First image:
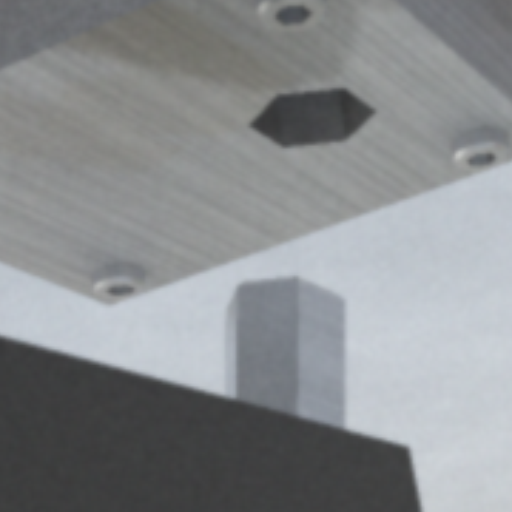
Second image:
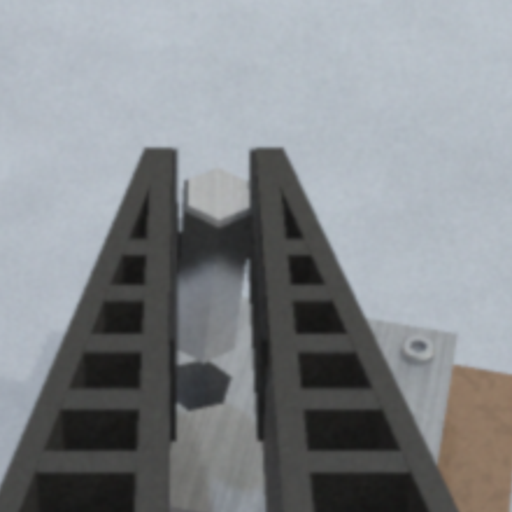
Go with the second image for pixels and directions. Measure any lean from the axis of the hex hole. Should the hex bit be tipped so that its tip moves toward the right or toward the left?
Its tip should move toward the right.
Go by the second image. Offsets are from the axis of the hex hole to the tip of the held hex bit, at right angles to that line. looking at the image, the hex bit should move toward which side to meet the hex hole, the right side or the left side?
the left side
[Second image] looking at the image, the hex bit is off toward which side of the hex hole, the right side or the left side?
the right side
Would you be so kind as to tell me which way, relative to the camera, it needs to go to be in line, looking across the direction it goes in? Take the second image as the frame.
Away from the camera
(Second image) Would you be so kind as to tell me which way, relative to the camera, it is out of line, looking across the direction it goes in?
Toward the camera
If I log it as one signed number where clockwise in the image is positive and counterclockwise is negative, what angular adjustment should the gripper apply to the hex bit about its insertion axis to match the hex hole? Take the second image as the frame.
15°
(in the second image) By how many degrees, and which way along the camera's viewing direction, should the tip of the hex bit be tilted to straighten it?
8° toward the camera
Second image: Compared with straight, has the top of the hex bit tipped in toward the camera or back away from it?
It has tipped 8 degrees in toward the camera.
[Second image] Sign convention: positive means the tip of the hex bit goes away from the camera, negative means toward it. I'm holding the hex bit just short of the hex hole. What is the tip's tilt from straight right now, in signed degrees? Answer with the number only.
8
